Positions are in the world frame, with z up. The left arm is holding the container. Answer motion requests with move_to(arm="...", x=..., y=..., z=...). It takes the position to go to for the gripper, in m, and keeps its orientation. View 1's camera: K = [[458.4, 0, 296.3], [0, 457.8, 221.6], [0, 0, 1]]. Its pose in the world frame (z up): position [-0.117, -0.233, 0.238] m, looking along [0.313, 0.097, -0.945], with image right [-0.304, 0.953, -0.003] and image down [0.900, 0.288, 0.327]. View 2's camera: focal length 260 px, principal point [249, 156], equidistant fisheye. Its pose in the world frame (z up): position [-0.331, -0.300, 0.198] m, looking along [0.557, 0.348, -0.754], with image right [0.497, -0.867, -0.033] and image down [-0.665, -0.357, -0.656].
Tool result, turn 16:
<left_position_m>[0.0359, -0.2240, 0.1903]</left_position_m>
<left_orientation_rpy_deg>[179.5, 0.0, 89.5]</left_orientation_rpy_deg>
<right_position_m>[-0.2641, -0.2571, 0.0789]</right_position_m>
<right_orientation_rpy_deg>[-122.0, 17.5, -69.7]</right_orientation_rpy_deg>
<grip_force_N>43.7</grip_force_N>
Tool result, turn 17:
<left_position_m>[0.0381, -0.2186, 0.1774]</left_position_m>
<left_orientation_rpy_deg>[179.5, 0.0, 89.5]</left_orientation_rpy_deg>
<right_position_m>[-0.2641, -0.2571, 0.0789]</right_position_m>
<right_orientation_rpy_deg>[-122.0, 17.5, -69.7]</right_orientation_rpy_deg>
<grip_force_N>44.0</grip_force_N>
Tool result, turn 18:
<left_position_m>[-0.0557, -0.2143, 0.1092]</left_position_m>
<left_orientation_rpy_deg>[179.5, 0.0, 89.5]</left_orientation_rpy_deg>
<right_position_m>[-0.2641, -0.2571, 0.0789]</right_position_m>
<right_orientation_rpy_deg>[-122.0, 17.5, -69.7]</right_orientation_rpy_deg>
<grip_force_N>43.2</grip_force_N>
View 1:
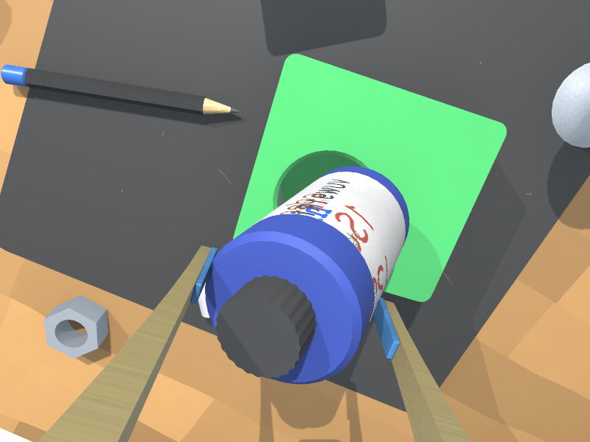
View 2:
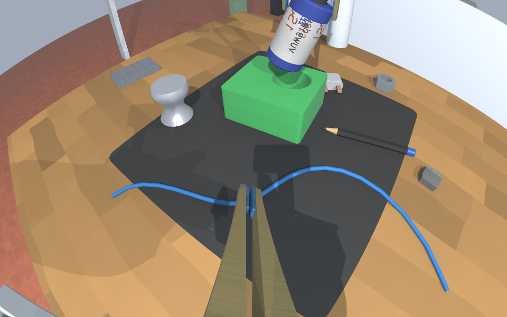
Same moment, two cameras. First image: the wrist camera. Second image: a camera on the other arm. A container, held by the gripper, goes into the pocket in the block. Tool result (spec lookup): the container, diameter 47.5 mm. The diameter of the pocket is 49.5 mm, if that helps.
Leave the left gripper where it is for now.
move_to(arm="left", x=-0.0557, y=-0.2143, z=0.1092)
